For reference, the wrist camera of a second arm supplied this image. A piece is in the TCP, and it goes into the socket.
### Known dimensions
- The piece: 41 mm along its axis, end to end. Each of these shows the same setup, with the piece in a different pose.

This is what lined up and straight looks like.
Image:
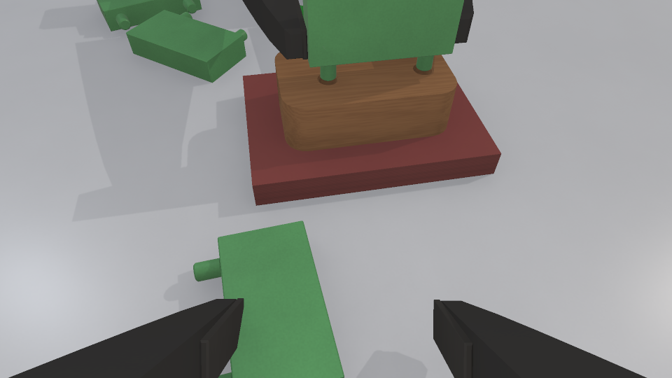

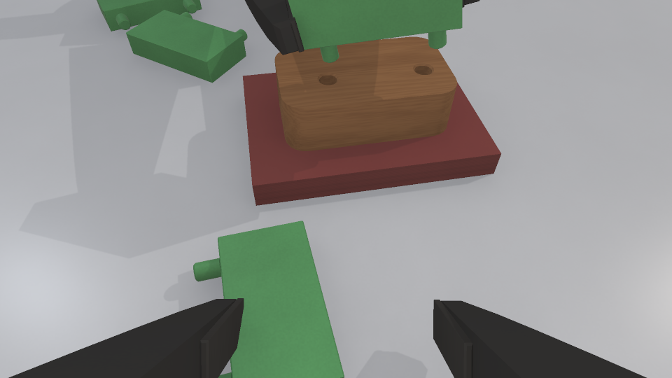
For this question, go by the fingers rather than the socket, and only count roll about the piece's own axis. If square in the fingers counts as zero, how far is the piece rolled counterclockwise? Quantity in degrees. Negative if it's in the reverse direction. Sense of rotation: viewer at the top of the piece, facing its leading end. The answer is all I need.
-14

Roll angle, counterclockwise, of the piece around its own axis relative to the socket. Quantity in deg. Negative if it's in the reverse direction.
-15

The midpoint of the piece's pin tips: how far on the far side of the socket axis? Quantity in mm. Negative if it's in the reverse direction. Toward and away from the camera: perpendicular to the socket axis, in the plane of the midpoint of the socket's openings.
-7
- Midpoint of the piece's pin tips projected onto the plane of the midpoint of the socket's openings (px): (380, 83)
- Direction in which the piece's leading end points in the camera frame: [0.20, 0.63, 0.75]

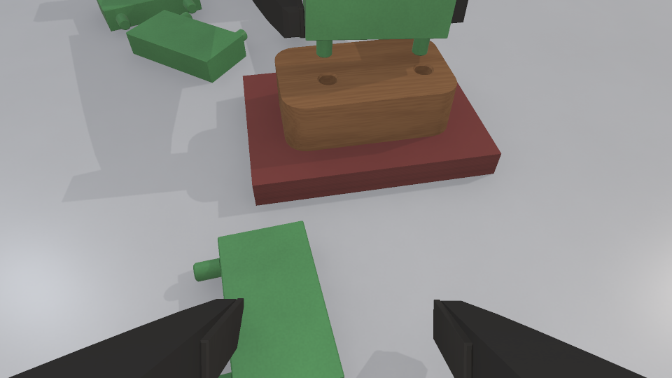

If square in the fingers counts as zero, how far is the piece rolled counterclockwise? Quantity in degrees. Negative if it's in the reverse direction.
-3

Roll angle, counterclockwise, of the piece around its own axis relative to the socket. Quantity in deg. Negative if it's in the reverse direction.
-3

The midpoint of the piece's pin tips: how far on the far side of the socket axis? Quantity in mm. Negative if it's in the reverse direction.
8
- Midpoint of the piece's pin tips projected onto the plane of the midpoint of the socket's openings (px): (371, 63)
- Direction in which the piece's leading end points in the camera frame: [-0.05, 0.71, 0.70]
